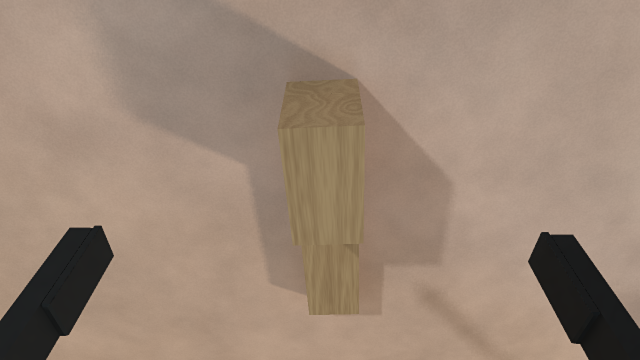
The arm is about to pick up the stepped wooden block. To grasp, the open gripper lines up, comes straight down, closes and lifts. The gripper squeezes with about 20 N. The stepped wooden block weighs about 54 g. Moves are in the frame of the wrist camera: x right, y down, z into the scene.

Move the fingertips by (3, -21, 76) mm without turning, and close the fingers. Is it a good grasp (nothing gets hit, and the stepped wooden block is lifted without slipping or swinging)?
Yes
